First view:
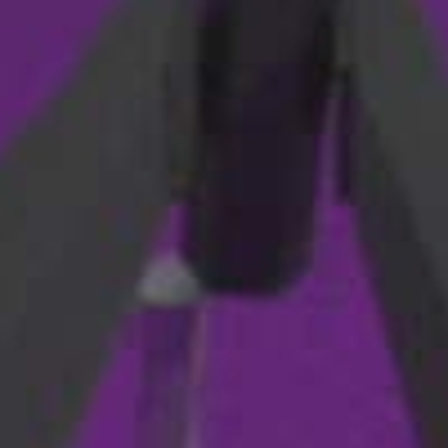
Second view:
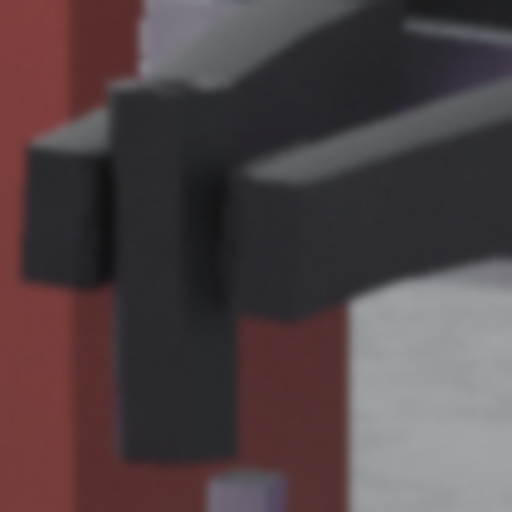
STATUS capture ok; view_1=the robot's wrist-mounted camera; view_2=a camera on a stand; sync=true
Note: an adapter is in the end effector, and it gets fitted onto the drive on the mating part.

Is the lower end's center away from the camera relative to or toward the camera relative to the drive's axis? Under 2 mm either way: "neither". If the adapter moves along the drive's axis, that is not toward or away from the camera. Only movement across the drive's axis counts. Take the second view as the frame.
neither
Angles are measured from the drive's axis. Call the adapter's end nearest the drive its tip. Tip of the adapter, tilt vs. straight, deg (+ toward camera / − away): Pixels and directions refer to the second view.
3°
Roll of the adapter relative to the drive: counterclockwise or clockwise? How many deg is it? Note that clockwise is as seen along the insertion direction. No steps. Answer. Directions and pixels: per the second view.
Counterclockwise, 3°
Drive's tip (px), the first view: [175, 287]
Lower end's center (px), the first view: [242, 265]
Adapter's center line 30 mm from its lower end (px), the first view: [270, 23]
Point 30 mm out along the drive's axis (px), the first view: [189, 38]
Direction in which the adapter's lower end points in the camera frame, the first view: [-0.11, 0.95, 0.30]
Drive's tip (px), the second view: [247, 477]
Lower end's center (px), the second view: [177, 456]
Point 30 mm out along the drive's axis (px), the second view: [247, 203]
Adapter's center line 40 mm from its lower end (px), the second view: [169, 87]
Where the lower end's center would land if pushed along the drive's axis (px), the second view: [177, 475]
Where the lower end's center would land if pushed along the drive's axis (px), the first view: [241, 282]
